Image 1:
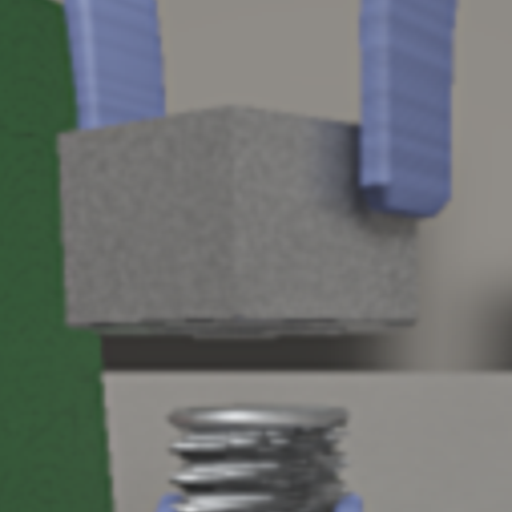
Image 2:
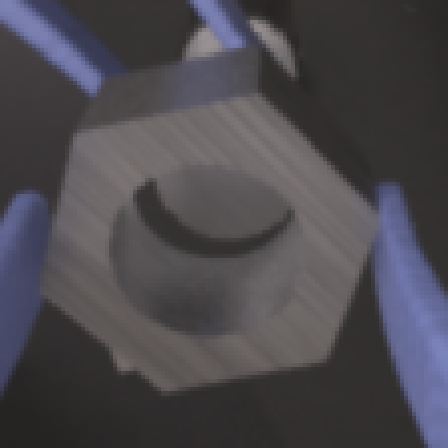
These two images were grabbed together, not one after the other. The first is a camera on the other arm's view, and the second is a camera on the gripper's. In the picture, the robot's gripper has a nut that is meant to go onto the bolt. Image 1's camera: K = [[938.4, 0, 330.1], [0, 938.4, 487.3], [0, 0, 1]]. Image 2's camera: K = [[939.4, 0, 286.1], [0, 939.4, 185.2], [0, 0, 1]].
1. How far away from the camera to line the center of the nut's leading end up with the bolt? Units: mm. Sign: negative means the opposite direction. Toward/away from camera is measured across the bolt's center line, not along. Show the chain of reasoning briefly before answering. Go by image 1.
Image 1: leading end at (248, 329), bolt at (259, 408)
Image 2: leading end at (216, 185), bolt at (229, 176)
Let g be the gap along the axis, d the offset away from image 1's camera, and s the offset to the right in image 1
s ≈ -1.1 mm
In image 1 it looks 9.6 mm out along the axis: 1.0 g + 0.04 d = 9.6
In image 2 it looks -1.8 mm across the axis (right is positive): 0.78 d - 0.62 s = -1.8
Solving: g = 9.7 mm, d = -3.2 mm
Answer: 3.2
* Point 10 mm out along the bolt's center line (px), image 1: (257, 328)
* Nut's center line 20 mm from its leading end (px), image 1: (244, 160)
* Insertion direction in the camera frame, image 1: [0.01, 0.99, 0.13]
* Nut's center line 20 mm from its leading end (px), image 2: (208, 252)
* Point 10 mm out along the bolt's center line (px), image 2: (226, 204)
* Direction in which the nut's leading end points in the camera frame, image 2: [-0.02, -0.42, 0.91]
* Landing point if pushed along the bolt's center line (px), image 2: (219, 158)
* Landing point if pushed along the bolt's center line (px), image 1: (250, 410)
